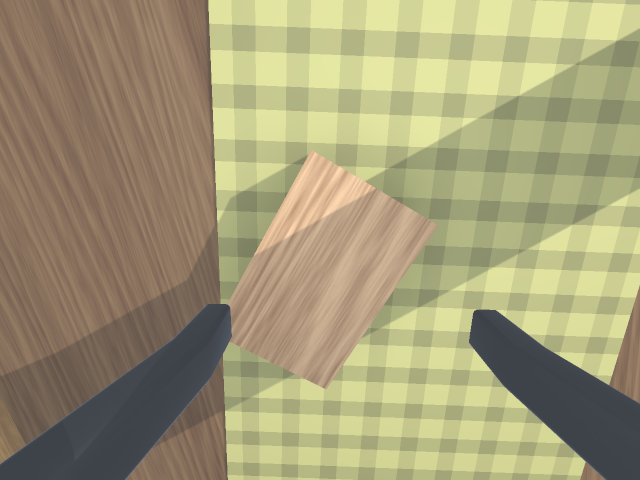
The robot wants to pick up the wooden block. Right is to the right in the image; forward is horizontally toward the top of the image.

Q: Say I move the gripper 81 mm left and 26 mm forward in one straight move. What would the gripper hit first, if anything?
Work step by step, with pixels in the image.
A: Path of the gripper's tip: [350, 324] to [82, 244]
Height above the table: 69 mm to 69 mm
Nothing is in the way.
Answer: Nothing

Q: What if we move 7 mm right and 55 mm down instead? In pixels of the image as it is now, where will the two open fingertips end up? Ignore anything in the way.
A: [277, 265] and [435, 268]

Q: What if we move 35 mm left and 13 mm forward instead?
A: [116, 284] and [362, 289]

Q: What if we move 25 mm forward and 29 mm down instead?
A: [247, 224] and [445, 229]

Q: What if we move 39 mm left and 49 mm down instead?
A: [177, 269] and [340, 273]

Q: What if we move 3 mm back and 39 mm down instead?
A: [256, 284] and [430, 288]

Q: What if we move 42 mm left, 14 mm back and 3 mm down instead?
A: [112, 354] and [337, 359]

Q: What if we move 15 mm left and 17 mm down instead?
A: [202, 300] and [408, 304]

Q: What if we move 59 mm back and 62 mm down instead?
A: [269, 363] and [408, 366]
